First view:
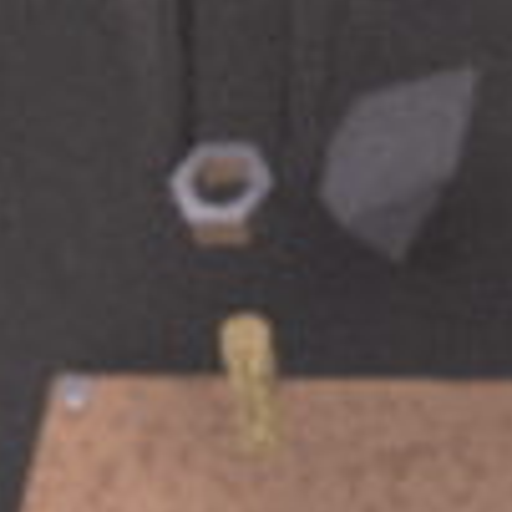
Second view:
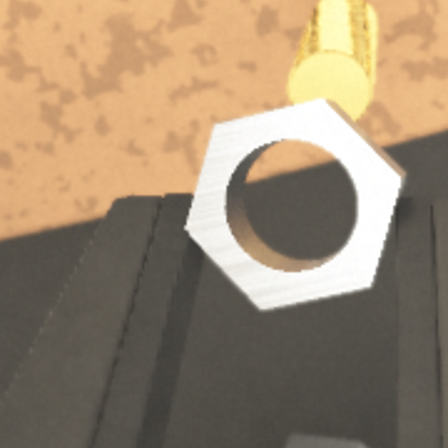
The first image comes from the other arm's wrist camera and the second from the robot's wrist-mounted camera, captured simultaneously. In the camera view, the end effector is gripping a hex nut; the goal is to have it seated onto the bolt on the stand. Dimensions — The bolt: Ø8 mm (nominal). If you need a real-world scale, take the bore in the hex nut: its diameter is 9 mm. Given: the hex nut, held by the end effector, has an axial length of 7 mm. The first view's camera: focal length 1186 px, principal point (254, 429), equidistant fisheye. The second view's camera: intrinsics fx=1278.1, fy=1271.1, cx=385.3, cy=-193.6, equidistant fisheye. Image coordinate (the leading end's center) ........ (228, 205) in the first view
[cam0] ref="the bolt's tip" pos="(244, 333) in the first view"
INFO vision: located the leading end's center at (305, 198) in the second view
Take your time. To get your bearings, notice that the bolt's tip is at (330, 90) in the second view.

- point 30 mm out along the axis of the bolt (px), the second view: (308, 198)
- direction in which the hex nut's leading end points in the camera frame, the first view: [0.14, 0.35, 0.93]
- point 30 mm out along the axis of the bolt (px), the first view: (222, 197)
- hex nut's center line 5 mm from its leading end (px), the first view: (222, 187)
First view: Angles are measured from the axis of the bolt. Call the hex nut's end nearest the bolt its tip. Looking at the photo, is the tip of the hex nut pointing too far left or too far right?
It's pointing too far right.
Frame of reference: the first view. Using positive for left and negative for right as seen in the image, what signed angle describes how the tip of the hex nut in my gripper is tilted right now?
-4°
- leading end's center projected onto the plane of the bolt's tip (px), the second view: (326, 99)
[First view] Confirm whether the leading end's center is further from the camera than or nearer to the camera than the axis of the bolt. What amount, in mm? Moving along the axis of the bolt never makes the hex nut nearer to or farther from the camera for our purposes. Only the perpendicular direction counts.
0.6 mm further
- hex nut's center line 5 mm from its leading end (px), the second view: (295, 203)
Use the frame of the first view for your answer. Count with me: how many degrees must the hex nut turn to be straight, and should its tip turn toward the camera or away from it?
15 degrees, toward the camera.
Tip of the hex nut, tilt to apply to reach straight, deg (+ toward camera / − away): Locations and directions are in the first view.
15°
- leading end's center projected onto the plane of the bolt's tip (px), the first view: (248, 329)
